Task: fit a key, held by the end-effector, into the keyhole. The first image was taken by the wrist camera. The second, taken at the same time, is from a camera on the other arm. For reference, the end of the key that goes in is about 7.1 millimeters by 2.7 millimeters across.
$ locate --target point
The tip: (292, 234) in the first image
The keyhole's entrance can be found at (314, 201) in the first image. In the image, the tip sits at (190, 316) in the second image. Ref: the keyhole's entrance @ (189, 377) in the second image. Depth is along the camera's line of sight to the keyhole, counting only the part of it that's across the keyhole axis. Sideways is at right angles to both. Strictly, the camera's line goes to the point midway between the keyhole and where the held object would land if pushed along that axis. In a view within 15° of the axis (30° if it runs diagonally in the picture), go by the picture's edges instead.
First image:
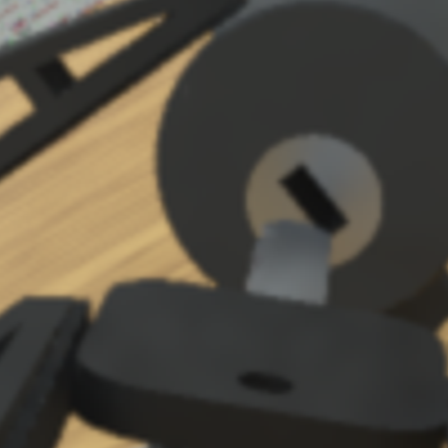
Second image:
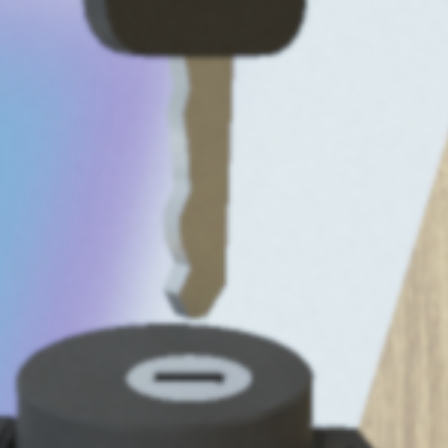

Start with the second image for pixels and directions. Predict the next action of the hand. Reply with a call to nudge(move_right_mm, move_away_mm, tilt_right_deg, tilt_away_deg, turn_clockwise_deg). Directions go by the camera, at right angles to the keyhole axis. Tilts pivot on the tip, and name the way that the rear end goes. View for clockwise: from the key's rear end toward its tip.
nudge(-0.1, 1.7, -1, -4, 42)
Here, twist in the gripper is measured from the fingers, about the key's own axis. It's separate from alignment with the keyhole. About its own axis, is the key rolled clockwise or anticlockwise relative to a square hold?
clockwise
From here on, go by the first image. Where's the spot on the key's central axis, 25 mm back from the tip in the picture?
(278, 312)
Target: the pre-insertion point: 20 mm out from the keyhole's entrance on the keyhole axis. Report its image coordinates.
(291, 262)
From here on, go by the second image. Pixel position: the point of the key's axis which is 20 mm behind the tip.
(197, 124)
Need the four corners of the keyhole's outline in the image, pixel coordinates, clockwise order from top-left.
(154, 371), (225, 373), (224, 383), (152, 382)
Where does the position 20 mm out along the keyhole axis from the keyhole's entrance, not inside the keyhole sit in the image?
(191, 194)
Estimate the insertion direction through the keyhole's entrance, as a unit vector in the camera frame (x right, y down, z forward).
[-0.03, 0.98, 0.20]
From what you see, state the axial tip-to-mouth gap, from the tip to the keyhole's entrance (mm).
7.4
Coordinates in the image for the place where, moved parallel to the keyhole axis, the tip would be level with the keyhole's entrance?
(189, 383)
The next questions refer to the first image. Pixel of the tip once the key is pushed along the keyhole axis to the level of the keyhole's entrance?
(301, 213)
